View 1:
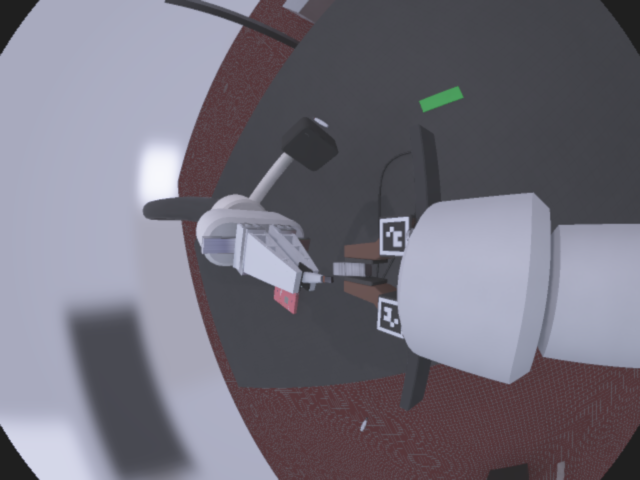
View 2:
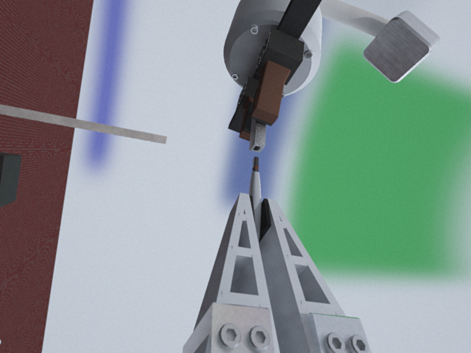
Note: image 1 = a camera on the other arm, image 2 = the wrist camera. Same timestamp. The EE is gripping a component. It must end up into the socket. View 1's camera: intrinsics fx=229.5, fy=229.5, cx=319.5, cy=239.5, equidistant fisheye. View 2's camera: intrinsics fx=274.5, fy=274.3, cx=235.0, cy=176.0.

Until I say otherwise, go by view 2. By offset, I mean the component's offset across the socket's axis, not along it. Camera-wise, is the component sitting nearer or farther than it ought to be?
farther
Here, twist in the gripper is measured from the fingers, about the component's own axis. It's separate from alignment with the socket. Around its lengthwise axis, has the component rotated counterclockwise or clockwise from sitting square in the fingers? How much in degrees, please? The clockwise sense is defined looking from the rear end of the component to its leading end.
Unclear from this view: somewhere between 18° clockwise and 20° counterclockwise. A closer look or another angle would help.
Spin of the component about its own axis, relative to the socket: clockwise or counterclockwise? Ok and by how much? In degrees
Can't tell exactly from this view: probably between 12° clockwise and 25° counterclockwise. I'd look again from closer, or from another side.
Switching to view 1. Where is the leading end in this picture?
[332, 279]
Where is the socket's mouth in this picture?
[336, 268]
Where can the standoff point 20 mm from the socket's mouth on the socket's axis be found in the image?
[315, 267]
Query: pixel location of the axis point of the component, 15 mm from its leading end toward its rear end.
[315, 278]
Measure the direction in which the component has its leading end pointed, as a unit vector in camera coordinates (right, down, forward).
[0.66, -0.06, -0.75]
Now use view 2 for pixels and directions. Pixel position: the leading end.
[255, 158]
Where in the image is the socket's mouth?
[256, 148]
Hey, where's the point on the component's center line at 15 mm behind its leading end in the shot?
[254, 184]
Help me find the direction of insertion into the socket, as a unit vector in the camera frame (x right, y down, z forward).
[0.10, -0.90, 0.42]
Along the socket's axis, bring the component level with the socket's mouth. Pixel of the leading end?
[255, 155]
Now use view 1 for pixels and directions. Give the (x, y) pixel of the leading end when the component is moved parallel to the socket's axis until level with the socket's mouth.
[334, 279]
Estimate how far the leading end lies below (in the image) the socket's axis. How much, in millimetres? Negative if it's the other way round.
6.8
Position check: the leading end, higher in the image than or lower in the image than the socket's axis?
lower
